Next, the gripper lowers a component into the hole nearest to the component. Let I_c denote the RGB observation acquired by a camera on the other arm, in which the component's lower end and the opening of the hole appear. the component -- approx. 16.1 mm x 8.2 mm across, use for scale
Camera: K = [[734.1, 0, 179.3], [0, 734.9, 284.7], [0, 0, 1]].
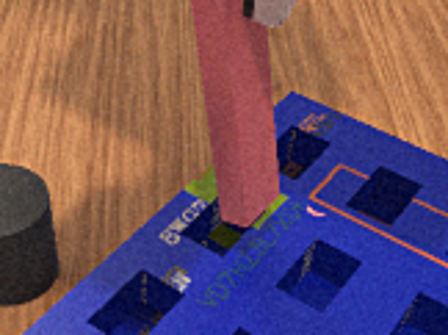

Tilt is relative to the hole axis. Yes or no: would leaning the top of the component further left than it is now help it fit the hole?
no
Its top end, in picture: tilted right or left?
left
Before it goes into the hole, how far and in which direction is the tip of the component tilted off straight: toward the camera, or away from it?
9° toward the camera
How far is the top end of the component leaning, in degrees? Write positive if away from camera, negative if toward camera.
+9°
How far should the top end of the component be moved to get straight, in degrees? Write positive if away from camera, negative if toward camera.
-9°
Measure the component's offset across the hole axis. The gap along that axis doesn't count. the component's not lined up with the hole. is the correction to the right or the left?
to the left
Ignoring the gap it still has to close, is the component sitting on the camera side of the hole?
Yes
